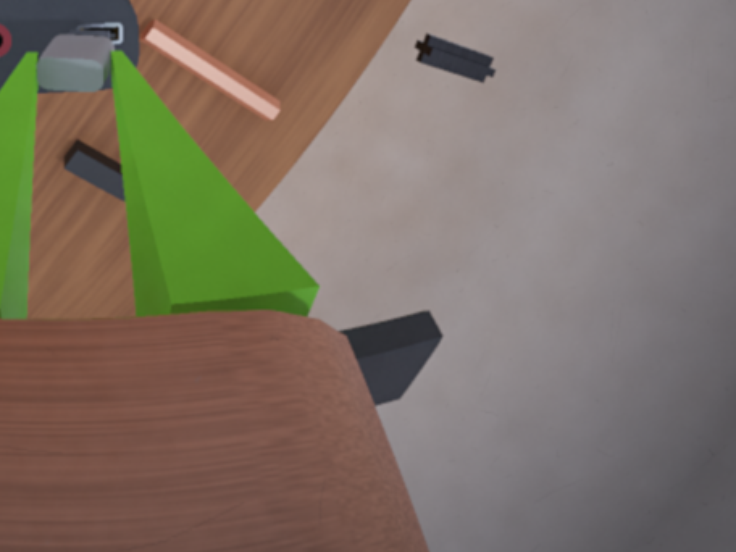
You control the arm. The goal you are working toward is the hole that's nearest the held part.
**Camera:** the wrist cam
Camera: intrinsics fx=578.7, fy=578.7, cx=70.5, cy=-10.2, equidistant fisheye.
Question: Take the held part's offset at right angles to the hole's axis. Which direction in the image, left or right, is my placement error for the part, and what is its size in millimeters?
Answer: Left, 3 mm
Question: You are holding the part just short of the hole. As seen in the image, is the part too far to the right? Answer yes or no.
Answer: No
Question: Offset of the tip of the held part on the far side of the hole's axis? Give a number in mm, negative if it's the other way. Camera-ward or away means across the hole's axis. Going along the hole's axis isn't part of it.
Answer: -1
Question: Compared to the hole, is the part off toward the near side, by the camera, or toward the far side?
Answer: Toward the near side, 1 mm.
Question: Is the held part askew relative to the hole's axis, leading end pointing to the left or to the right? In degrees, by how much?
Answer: right, 12°
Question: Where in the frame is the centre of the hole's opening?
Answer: (99, 34)
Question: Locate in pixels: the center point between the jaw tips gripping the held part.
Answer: (74, 60)
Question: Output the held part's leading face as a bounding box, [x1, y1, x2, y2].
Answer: [70, 29, 109, 45]
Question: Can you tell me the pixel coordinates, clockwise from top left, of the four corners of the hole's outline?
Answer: (79, 28), (119, 26), (119, 40), (80, 42)
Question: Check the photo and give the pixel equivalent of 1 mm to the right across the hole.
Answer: 3.2
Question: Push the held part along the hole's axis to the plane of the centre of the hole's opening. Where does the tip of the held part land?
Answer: (89, 32)
